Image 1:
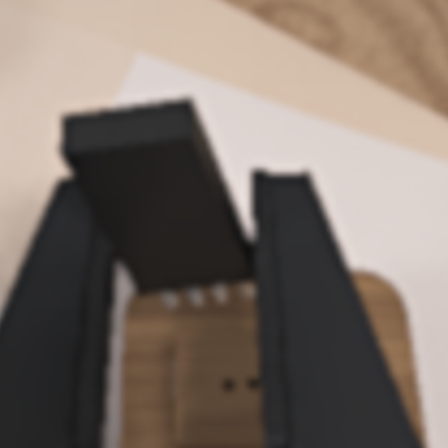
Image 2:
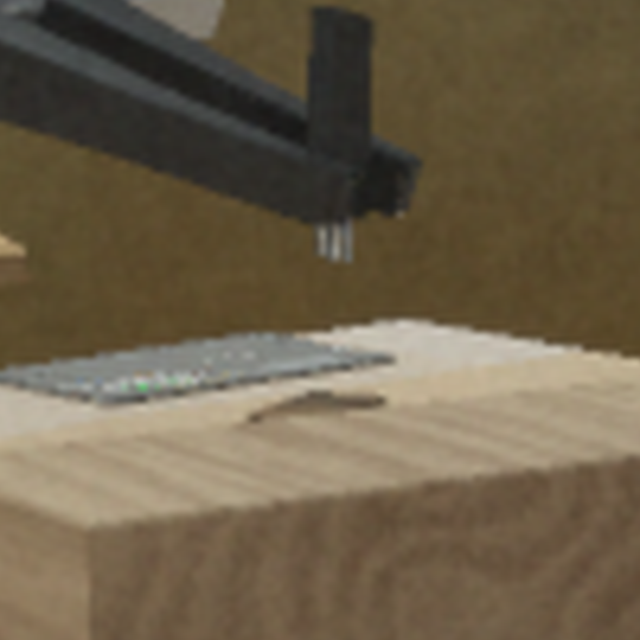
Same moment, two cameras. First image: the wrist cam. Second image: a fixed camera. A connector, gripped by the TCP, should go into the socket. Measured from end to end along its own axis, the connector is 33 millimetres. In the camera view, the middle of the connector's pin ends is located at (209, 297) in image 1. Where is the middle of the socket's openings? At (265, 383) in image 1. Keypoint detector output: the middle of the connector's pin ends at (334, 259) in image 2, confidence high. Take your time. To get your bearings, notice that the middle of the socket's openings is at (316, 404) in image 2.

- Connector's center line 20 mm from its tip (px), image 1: (162, 199)
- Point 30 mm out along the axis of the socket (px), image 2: (312, 178)
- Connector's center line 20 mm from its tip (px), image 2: (339, 109)
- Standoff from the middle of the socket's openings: 18 mm
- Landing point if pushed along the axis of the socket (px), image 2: (337, 396)
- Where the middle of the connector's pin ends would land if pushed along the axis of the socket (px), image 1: (205, 386)
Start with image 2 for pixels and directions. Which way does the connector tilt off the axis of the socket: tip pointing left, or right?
Left
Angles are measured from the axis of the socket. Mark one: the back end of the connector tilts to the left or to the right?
right
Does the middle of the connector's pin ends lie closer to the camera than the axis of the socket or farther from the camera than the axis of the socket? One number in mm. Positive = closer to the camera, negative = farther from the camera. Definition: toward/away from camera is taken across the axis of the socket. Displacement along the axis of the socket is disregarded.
-6
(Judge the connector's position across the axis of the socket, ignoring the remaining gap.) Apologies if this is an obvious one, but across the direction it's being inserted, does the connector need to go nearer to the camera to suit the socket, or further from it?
nearer
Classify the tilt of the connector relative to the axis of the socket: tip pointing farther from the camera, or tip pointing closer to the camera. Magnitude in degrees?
13° closer
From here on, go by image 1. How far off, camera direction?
1 mm too close to the camera.
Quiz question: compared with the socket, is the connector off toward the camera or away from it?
Toward it
